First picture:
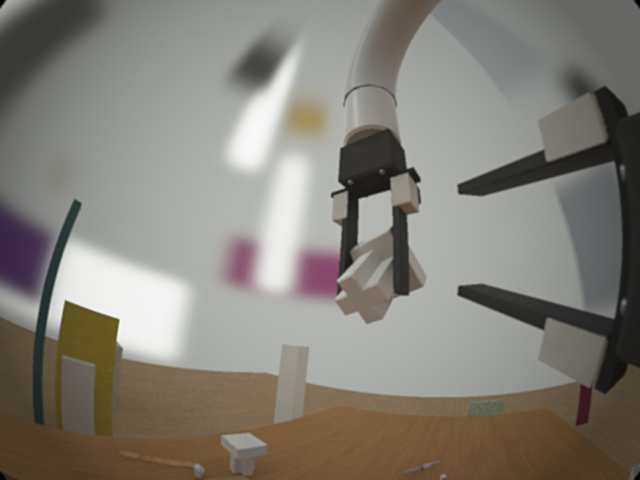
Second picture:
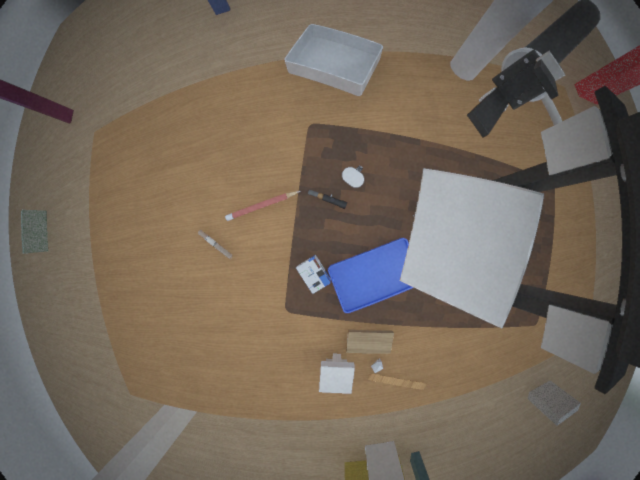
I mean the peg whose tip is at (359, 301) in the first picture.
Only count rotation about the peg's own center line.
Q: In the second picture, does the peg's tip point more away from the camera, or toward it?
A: Away
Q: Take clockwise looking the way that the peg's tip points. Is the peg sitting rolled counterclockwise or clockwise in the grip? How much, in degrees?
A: Clockwise, 17 deg
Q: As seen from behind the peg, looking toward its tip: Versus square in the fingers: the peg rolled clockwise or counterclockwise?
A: Clockwise
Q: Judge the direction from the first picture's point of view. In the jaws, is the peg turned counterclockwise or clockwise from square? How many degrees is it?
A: Counterclockwise, 17 deg
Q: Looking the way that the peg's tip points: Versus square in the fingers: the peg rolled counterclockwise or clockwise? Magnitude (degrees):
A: Clockwise, 17 deg
